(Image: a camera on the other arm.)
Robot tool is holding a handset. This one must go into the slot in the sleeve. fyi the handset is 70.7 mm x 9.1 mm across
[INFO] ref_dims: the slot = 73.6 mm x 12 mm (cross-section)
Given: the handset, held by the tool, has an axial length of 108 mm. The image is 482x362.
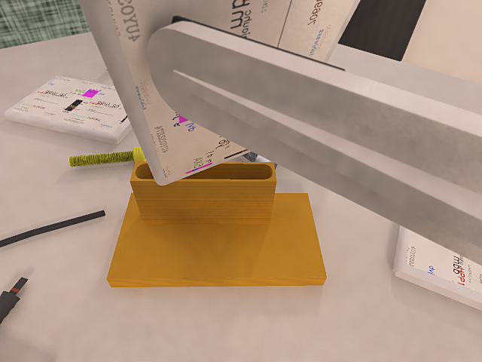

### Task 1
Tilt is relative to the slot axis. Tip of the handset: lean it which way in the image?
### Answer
Right

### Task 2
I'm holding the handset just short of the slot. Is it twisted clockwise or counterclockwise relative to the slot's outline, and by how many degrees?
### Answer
Counterclockwise, 26 degrees.

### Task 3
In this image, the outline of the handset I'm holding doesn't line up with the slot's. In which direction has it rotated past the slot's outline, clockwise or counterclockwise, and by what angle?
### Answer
Counterclockwise, 26°.

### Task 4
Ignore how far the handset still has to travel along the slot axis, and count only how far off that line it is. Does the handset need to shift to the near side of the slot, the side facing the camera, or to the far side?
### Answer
far

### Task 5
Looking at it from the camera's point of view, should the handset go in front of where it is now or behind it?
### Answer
behind

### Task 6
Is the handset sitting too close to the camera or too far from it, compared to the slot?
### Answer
Too close

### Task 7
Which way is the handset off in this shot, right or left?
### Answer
It's off to the right.

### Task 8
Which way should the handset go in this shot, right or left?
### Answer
It should go left.

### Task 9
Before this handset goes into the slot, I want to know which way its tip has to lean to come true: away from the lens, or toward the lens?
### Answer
Toward the lens

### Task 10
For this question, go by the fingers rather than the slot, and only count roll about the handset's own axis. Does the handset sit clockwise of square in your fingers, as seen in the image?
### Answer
Yes

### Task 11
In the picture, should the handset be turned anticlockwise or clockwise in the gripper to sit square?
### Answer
anticlockwise
